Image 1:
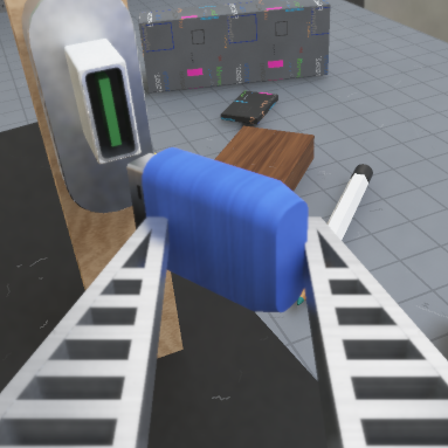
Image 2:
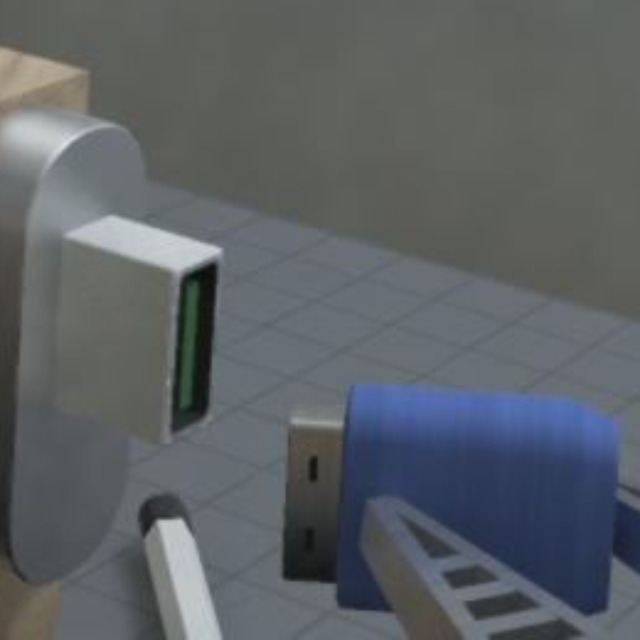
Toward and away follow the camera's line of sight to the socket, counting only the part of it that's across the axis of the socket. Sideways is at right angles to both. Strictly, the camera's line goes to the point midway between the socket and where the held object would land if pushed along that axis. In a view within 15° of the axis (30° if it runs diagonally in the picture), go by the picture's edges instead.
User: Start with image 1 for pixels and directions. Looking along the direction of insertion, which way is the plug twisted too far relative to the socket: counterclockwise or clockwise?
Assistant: clockwise

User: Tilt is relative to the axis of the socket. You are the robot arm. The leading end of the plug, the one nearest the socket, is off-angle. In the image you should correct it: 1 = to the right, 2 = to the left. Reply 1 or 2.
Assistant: 1

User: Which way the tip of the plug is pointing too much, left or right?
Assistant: It points too much to the left.

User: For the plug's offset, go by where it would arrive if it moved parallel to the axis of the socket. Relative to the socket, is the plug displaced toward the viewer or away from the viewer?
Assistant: Away from the viewer

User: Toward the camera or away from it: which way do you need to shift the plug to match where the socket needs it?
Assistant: Toward
